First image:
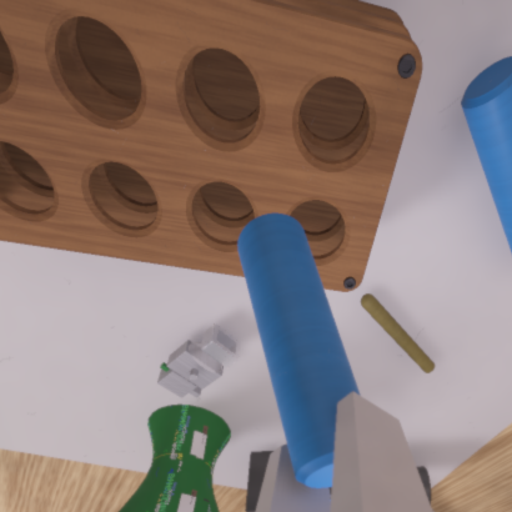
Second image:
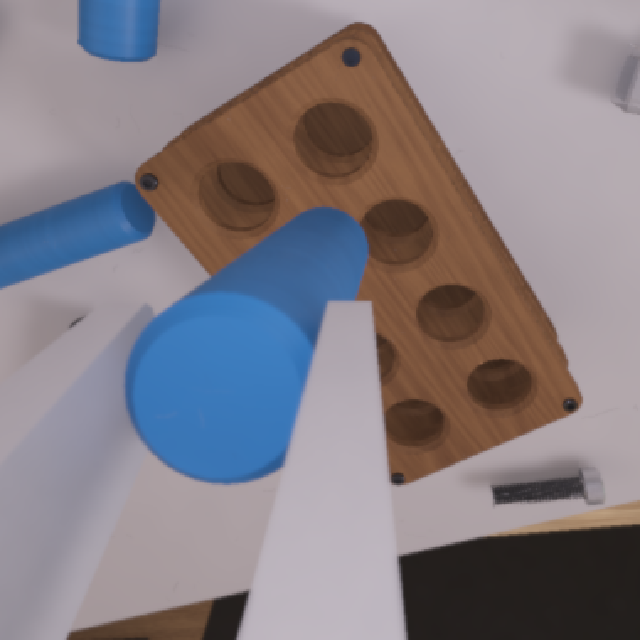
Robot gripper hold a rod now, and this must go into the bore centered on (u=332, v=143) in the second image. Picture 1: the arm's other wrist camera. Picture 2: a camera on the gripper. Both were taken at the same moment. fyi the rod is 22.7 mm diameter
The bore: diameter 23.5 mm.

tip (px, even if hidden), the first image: (270, 240)
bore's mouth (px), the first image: (315, 233)
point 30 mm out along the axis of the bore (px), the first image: (317, 278)
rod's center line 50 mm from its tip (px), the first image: (307, 364)
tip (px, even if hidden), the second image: (325, 249)
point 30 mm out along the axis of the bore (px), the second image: (317, 182)
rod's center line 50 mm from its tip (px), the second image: (283, 306)
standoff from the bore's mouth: 28 mm
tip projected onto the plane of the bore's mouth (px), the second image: (337, 204)
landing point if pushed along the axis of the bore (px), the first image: (274, 200)
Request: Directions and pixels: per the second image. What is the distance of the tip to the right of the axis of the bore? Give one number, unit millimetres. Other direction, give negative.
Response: 7
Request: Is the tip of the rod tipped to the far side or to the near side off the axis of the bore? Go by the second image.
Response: far side
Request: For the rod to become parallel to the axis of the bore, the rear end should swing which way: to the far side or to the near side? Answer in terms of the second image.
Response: far side
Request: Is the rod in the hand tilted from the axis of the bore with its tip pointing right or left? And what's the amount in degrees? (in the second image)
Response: right, 6 degrees
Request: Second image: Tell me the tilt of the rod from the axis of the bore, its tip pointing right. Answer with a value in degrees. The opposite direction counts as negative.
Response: 6
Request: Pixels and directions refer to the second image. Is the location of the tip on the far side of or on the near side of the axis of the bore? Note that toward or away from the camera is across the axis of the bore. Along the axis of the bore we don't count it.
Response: far side
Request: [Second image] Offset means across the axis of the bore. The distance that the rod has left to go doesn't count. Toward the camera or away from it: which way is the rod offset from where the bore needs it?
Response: Away
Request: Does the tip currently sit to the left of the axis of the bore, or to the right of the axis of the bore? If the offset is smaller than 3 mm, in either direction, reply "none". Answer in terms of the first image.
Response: left
